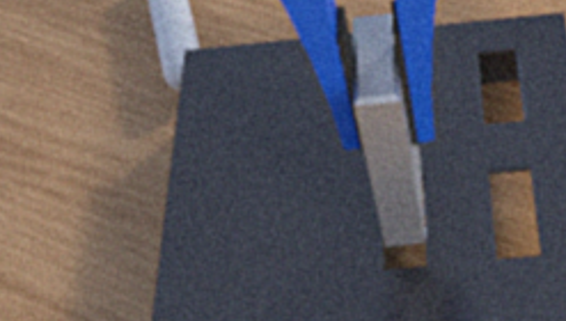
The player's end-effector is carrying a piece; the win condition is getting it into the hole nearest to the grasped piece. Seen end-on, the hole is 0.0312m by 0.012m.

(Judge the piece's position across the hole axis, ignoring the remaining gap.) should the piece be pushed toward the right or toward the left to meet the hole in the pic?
toward the left
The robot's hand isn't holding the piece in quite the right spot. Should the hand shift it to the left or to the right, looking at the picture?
It should shift it to the left.
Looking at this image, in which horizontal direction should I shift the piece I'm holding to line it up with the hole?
To the left.
